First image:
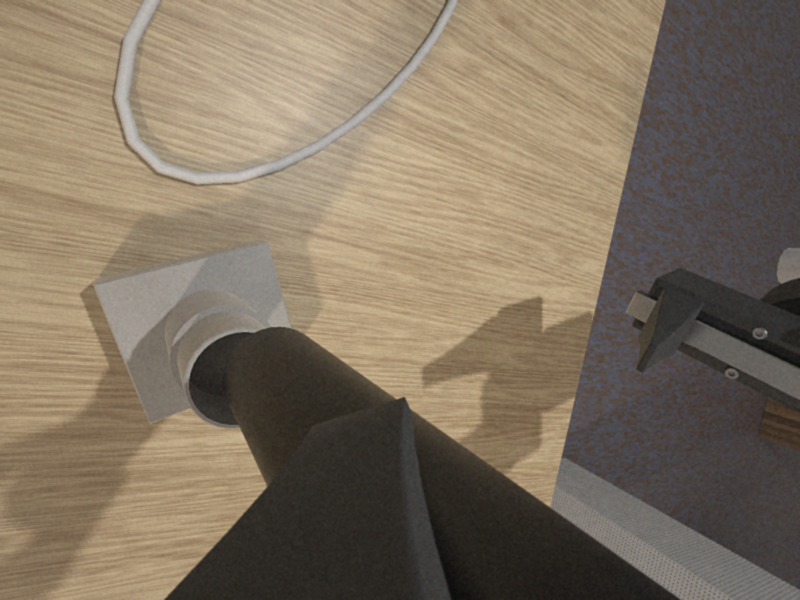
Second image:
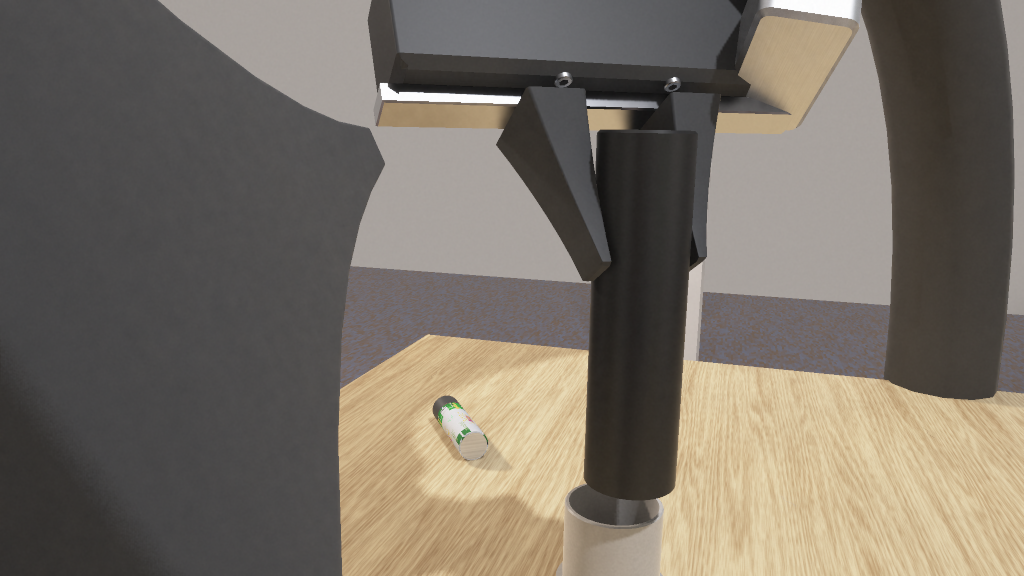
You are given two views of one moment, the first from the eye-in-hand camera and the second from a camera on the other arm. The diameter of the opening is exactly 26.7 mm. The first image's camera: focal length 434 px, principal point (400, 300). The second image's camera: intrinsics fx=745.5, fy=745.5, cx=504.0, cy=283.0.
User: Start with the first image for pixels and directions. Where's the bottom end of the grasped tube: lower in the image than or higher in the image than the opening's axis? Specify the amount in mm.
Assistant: 3 mm higher

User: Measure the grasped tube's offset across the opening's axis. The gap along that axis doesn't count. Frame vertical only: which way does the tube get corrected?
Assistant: Toward the bottom
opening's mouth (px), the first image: (241, 378)
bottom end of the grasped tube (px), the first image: (275, 375)
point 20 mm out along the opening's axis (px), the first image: (258, 404)
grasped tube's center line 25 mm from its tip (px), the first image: (305, 410)
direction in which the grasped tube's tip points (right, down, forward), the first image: [-0.50, -0.15, 0.85]
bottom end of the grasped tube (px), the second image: (629, 478)
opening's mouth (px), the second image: (613, 502)
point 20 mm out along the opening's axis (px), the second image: (616, 439)
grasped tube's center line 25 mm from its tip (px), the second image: (633, 395)
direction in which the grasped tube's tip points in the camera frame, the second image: [-0.02, 0.98, 0.19]
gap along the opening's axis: 11 mm
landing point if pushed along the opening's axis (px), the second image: (627, 514)
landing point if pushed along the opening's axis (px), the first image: (265, 363)

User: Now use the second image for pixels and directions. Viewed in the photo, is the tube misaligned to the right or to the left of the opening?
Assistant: Right

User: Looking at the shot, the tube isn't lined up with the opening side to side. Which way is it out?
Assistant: Right
